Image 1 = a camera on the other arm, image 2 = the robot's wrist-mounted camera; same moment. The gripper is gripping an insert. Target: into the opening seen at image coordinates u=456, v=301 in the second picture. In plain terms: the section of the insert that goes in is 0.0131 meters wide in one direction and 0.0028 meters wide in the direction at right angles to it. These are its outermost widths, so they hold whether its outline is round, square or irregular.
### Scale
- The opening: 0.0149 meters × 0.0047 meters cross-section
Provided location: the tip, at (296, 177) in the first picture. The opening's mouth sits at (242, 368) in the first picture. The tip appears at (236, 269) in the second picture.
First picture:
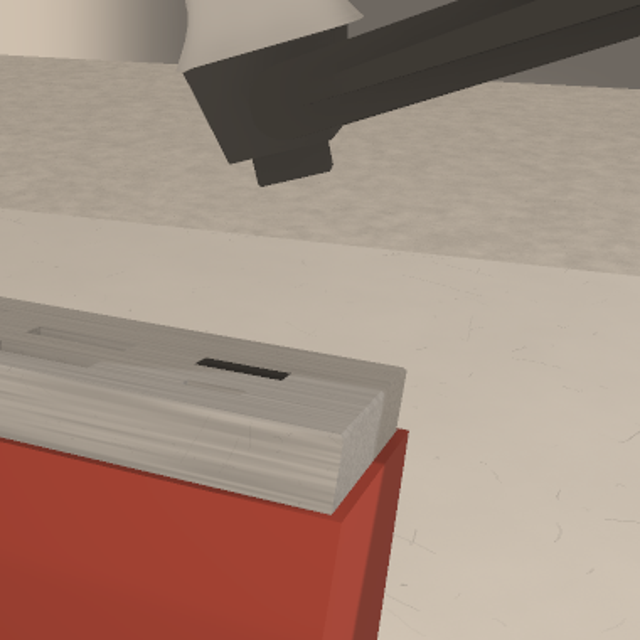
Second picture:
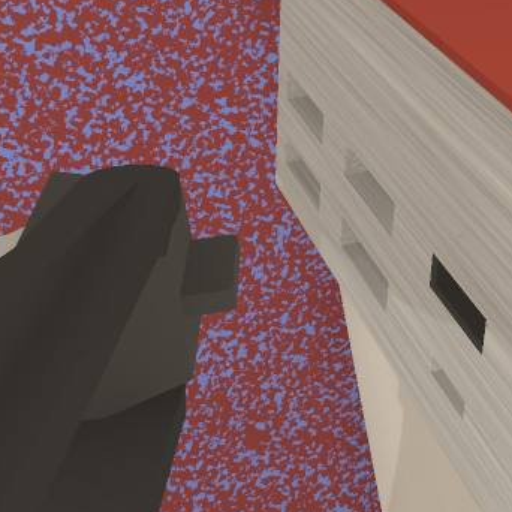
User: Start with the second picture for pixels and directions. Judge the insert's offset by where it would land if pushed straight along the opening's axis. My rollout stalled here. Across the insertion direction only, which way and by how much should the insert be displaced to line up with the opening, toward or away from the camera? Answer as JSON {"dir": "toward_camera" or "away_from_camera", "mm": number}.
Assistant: {"dir": "away_from_camera", "mm": 9}
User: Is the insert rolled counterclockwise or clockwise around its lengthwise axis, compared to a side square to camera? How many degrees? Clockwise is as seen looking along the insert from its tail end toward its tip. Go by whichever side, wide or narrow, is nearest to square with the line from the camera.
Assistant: Clockwise, 31°
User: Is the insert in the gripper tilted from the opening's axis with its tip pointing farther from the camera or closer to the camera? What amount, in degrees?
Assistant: Closer, 20°
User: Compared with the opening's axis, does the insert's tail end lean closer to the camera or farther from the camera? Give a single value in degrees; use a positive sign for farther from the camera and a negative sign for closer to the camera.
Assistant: 20
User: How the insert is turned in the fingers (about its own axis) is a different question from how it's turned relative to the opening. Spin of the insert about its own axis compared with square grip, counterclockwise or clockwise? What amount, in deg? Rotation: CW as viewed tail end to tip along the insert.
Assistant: Clockwise, 9°
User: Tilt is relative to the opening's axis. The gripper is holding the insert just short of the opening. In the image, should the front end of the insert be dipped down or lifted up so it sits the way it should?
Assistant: up
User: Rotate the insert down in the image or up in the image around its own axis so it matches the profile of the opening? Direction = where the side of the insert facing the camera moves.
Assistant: Down
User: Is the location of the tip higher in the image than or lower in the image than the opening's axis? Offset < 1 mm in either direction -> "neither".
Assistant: Higher
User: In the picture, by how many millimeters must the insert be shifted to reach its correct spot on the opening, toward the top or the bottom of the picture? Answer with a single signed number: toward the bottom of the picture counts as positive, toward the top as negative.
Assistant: +10 mm
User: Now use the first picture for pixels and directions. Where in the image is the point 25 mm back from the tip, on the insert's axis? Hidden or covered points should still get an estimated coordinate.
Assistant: (264, 31)
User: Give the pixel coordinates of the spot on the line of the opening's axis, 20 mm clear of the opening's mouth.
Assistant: (256, 255)
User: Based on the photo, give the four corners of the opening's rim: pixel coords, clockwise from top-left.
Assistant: (198, 364), (207, 358), (286, 373), (279, 379)
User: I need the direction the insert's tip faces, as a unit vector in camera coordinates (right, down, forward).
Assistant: [0.28, 0.89, 0.36]
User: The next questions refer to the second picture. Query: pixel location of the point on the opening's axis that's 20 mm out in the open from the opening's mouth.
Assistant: (323, 330)
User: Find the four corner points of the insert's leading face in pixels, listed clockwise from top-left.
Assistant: (237, 234), (240, 252), (236, 307), (232, 288)
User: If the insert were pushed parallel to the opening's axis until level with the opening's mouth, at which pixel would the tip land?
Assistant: (470, 226)
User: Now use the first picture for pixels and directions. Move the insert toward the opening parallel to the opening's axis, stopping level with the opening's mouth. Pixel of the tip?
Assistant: (272, 355)
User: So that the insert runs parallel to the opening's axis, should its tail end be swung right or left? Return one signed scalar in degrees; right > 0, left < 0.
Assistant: 20
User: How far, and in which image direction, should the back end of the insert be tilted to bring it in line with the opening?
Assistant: 20° to the right
